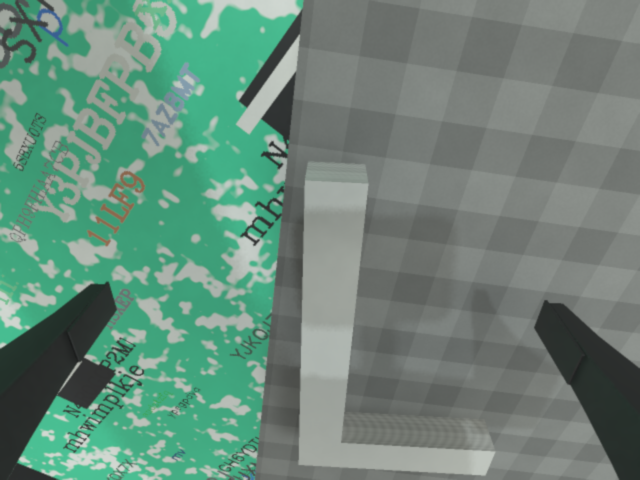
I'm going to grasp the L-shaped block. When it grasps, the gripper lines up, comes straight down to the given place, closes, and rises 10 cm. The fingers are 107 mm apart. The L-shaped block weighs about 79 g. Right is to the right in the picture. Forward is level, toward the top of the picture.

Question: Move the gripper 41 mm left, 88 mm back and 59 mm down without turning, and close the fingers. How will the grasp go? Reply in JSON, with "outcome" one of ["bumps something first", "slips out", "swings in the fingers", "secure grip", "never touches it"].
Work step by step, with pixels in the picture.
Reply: Open fingertips: (133, 361) and (353, 371)
Their height above the table: 3 mm
Way in: clear.
The fingers overlap it by 15 mm from their tips.
Width at the pads: 20 mm
Once gripped, the pads press on it head-on.
Weight: about 79 g
Center of mass: (357, 378), 16 mm horizontally from the middle of where it's gripped
The pads can hold that.
Answer: {"outcome": "secure grip"}
